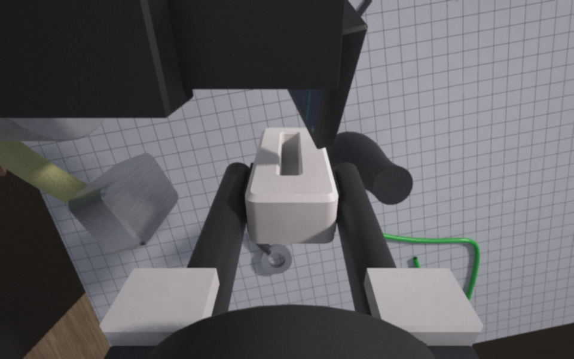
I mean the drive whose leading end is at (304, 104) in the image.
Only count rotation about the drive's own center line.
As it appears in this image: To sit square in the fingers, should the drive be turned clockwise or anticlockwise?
Clockwise
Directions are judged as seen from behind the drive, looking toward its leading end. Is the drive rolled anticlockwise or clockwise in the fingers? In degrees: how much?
Anticlockwise, 22°
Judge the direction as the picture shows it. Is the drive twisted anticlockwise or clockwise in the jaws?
Anticlockwise
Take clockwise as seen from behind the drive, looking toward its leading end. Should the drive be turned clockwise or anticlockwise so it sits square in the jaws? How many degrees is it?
Clockwise, 22°
